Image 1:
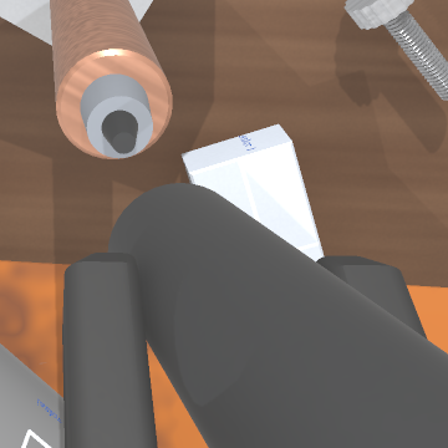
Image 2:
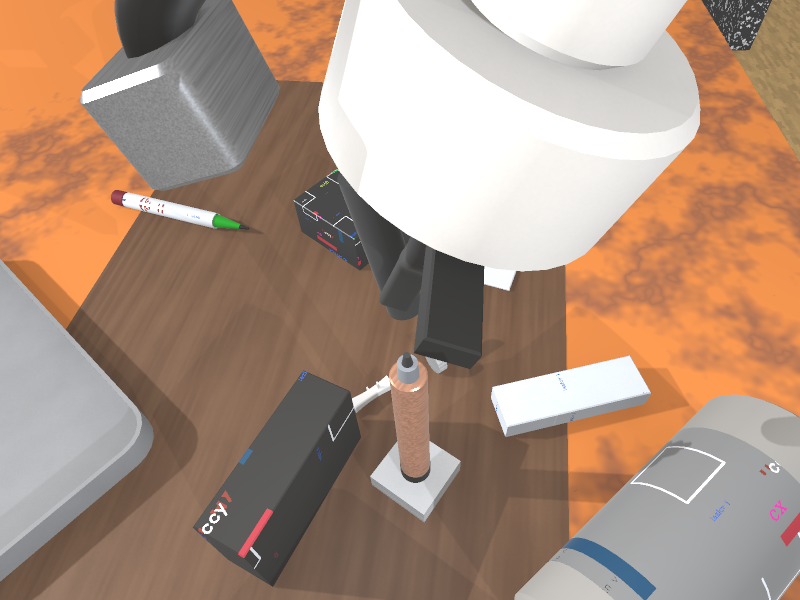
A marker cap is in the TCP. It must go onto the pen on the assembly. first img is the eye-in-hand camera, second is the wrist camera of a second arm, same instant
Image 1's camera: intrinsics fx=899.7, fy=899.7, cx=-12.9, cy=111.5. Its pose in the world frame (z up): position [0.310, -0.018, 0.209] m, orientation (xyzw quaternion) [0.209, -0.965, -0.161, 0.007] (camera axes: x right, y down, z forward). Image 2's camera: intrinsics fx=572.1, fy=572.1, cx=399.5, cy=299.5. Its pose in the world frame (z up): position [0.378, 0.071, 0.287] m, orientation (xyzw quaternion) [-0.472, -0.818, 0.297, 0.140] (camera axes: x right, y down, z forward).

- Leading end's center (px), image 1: [177, 252]
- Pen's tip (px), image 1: [123, 143]
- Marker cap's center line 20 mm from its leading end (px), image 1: [257, 338]
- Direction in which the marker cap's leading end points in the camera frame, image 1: [-0.04, -0.11, 0.99]
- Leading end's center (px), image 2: [405, 307]
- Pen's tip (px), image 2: [406, 355]
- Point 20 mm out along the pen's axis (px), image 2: [404, 321]
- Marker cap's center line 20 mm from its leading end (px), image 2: [389, 261]
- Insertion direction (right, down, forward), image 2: [0.05, 0.62, 0.78]
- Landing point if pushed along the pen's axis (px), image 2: [408, 349]
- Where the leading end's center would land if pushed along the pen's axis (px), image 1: [144, 147]
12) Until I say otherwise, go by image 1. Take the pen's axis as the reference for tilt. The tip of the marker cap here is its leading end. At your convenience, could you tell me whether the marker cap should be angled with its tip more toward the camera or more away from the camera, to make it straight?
Toward
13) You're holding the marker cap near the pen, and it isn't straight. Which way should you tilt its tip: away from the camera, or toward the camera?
toward
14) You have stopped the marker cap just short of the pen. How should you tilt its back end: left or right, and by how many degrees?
Left, 8°
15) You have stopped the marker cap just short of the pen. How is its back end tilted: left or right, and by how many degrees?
Right, 8°
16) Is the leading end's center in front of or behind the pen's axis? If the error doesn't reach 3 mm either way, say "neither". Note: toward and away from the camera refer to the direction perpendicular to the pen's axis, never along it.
neither
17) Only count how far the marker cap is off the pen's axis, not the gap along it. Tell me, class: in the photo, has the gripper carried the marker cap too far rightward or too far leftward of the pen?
It has carried it too far rightward.
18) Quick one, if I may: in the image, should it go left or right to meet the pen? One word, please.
left
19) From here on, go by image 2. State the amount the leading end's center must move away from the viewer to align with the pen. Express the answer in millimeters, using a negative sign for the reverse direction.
-2.2
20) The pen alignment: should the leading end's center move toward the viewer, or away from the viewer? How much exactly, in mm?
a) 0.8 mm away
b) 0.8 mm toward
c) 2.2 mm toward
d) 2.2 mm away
c
